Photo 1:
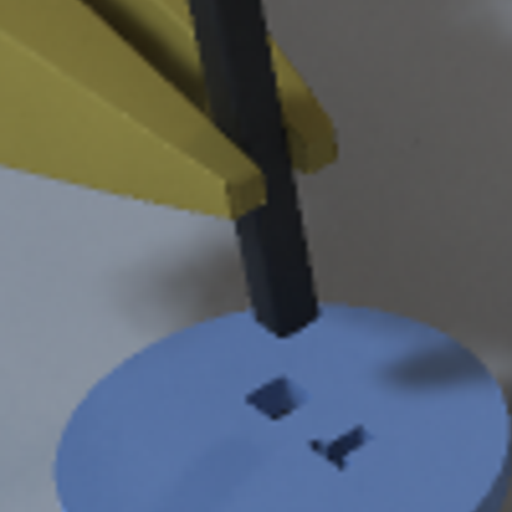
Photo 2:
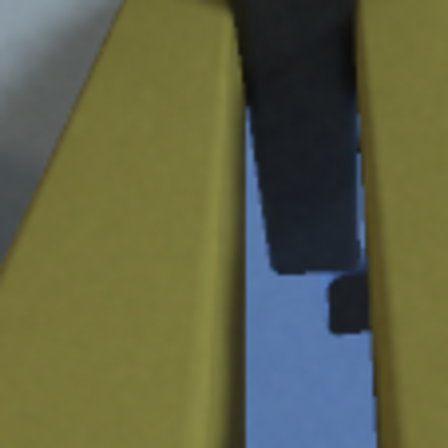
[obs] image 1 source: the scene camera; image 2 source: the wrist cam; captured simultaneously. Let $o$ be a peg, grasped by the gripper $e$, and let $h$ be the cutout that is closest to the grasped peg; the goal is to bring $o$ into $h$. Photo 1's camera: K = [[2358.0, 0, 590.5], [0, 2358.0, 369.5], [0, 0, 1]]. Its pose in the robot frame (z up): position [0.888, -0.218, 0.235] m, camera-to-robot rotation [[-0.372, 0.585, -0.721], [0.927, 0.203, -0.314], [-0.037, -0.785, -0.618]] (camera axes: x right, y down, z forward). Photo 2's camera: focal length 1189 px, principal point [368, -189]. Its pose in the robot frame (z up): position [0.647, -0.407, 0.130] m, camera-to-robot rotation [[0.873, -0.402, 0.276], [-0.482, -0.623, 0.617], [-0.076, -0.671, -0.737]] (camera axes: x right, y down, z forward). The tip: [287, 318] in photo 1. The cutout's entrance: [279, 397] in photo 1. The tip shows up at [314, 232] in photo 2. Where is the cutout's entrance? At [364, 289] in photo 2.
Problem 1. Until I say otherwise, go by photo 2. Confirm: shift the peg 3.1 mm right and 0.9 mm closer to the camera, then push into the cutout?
No. Swing the peg's top 5° left, pivoting on its tip. Then make that move, and guide it straight in.
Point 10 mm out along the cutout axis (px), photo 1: [271, 343]
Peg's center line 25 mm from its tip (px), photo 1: [260, 182]
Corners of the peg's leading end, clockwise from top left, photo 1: [255, 319], [291, 297], [319, 318], [283, 340]
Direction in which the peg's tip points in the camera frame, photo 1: [0.06, 0.73, 0.68]
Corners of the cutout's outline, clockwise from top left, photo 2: [319, 252], [401, 243], [410, 327], [324, 337]
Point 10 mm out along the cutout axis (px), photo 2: [355, 245]
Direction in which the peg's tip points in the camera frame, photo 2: [0.00, 0.71, 0.70]
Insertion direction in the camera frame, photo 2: [0.08, 0.67, 0.74]
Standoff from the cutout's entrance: 12.8 mm
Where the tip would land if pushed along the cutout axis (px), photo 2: [329, 289]
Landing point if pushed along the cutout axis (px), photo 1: [297, 388]

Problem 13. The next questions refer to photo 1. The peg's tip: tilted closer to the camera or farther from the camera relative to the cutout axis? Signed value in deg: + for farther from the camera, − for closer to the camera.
+4

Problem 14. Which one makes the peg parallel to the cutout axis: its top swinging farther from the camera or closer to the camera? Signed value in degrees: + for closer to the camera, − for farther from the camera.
-4
